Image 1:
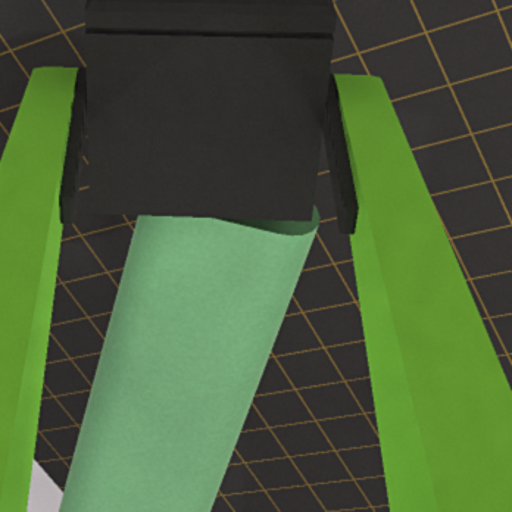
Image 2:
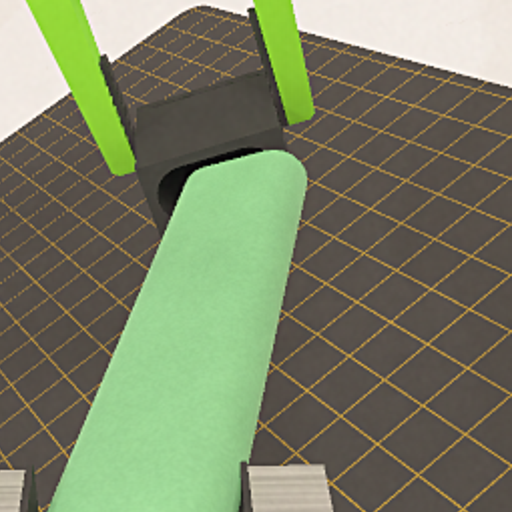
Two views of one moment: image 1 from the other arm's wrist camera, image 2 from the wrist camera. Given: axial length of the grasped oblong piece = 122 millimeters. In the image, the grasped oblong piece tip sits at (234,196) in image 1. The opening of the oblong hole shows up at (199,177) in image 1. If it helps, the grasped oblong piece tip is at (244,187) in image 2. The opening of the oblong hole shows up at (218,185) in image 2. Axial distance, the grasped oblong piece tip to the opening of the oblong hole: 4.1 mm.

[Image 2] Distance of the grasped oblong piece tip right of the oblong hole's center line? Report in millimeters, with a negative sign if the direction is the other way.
5.9
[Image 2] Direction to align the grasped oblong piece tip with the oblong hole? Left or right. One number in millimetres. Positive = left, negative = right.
5.9
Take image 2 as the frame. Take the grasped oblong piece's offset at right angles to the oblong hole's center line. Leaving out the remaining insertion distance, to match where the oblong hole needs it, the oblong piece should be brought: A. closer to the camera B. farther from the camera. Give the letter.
B
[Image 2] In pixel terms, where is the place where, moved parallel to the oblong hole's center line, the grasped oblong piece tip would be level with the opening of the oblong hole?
(243,179)
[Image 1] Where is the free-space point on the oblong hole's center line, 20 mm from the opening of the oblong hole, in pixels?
(195,267)
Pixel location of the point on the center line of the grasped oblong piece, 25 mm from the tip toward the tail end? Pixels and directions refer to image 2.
(228,240)
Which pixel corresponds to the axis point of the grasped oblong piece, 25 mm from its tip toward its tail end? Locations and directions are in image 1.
(198,307)
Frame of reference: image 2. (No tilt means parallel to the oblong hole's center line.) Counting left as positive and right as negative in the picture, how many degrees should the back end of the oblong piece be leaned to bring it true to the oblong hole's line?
-12.2°
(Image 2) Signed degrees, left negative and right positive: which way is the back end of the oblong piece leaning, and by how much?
-12.2°
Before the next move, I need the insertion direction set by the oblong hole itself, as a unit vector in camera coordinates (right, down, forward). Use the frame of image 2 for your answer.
[0.01, -0.52, 0.86]
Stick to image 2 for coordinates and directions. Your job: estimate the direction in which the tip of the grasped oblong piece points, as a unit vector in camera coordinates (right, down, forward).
[0.22, -0.51, 0.83]
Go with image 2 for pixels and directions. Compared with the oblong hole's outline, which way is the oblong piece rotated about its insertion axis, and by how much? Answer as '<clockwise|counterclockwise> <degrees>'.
counterclockwise 3.5
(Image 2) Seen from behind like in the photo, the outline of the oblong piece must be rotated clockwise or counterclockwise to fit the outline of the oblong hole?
clockwise
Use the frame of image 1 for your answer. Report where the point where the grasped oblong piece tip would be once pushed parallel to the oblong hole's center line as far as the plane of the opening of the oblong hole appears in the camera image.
(235,177)
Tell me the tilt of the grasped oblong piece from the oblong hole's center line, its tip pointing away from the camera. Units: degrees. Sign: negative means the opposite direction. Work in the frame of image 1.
4.4
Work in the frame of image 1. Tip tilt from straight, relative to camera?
4.4° away from the camera.
